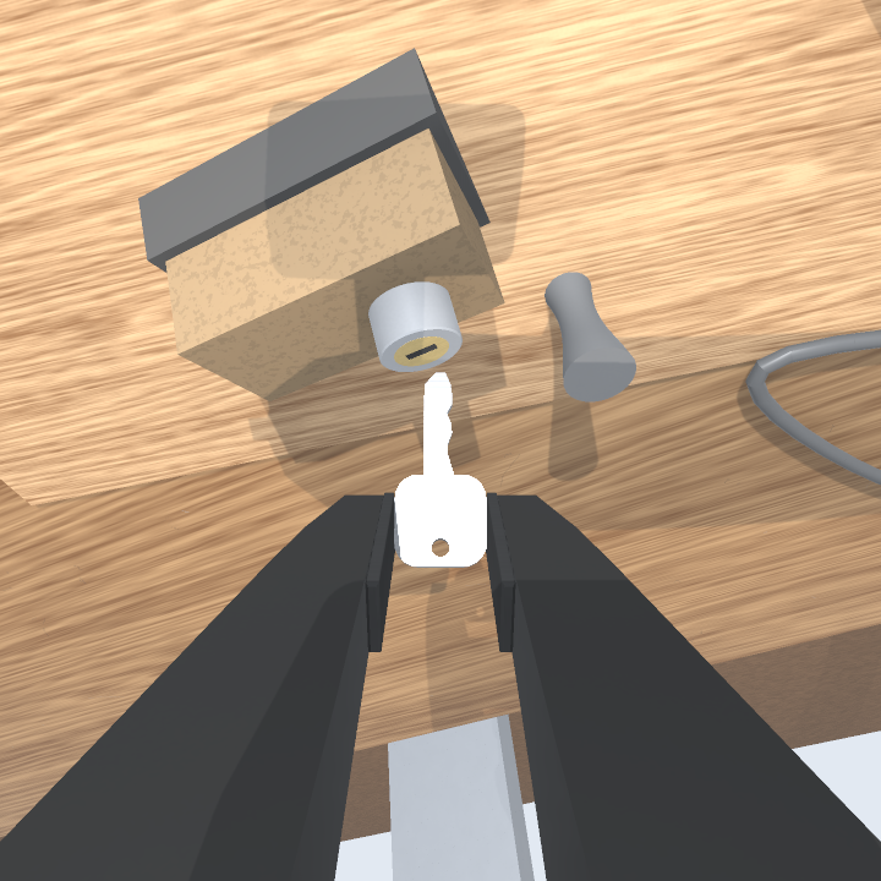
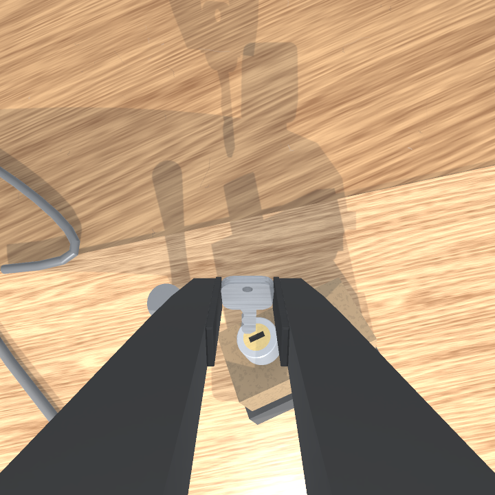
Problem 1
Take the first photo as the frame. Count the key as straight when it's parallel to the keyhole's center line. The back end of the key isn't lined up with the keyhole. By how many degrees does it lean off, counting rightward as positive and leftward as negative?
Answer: -15°
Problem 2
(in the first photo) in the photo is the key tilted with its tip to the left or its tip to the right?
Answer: right
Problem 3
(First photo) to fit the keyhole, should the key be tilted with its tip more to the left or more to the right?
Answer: left
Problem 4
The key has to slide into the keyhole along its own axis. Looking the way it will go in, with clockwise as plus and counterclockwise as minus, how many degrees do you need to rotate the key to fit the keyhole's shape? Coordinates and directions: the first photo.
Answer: -20°
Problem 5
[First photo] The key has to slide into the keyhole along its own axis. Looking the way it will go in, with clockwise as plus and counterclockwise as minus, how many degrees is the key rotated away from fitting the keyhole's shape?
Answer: +20°
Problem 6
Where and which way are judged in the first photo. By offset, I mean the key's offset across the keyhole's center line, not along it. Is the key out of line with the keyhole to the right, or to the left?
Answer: right
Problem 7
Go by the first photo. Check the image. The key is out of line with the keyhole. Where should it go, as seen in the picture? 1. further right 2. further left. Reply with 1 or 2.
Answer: 2
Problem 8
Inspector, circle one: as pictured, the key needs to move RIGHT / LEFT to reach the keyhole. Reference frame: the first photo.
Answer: Left
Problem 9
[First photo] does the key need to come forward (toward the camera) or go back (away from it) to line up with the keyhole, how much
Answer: forward, 1 mm
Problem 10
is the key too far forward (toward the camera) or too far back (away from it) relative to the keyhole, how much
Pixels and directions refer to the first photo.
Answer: too far back, 1 mm
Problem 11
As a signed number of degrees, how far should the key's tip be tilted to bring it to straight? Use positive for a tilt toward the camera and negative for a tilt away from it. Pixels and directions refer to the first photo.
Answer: -4°
